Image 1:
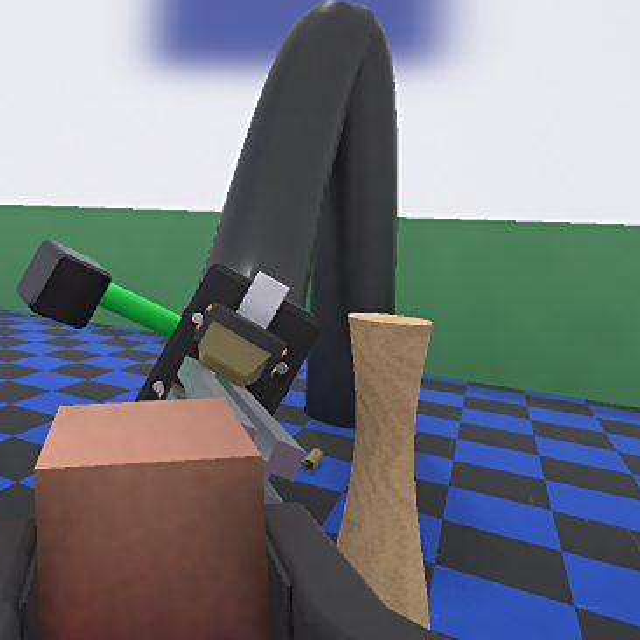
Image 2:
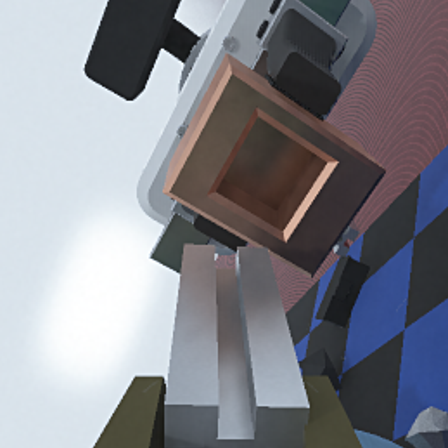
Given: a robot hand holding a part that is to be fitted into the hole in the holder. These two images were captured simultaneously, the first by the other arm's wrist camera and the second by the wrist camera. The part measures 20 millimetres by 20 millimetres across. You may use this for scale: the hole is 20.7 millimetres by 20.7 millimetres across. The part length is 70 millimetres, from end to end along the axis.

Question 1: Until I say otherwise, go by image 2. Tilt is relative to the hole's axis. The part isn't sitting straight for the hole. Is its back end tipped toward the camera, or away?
Toward
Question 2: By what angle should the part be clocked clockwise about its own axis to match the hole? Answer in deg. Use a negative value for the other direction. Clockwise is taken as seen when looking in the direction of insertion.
28
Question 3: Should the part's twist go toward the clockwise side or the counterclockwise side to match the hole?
clockwise
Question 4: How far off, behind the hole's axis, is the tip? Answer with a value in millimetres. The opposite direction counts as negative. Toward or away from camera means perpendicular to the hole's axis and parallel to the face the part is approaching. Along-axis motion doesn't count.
19.8
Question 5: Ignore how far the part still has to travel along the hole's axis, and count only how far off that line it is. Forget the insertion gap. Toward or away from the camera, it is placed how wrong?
Too far away from the camera
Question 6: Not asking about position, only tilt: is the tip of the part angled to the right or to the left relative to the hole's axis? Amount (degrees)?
left, 1°
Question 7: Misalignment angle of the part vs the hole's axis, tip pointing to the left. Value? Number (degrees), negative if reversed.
1
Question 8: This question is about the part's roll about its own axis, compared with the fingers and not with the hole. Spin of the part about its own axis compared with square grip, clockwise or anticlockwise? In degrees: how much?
clockwise, 4°
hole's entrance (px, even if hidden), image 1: x=144, y=506
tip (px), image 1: x=250, y=474
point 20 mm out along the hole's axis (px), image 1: x=141, y=469
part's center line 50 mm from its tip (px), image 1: x=210, y=410
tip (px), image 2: x=224, y=285
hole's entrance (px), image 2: x=271, y=179
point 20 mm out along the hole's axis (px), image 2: x=279, y=202
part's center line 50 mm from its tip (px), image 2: x=230, y=390
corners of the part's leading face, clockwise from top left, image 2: x=184, y=243, x=267, y=247, x=261, y=323, x=183, y=320
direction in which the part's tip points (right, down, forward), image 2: [-0.07, -0.50, 0.86]
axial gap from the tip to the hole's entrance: 14.7 mm
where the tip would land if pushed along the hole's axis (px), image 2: x=223, y=263
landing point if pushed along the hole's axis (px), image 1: x=265, y=502
